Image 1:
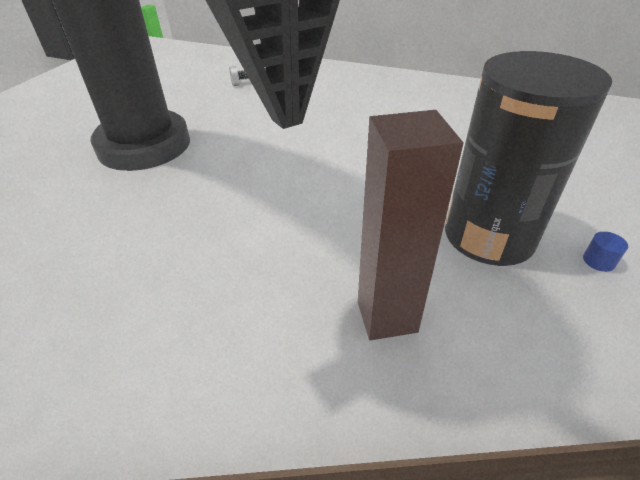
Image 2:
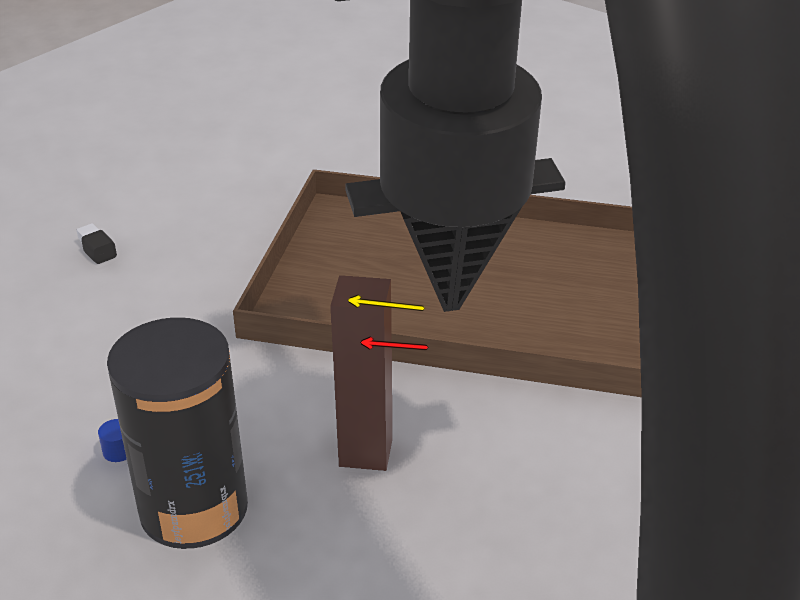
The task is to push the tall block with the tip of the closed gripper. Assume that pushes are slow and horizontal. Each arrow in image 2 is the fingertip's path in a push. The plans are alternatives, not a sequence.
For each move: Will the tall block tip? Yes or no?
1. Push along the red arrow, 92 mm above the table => Yes
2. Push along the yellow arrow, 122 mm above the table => Yes
